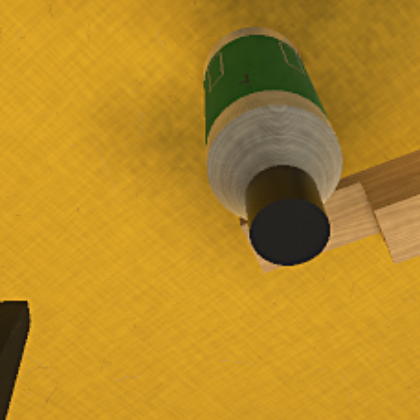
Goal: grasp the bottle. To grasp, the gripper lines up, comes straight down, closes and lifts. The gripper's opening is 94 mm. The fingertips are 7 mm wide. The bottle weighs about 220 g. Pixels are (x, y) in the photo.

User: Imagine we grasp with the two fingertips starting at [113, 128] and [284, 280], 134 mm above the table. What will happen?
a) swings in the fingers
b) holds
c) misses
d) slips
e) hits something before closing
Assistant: c
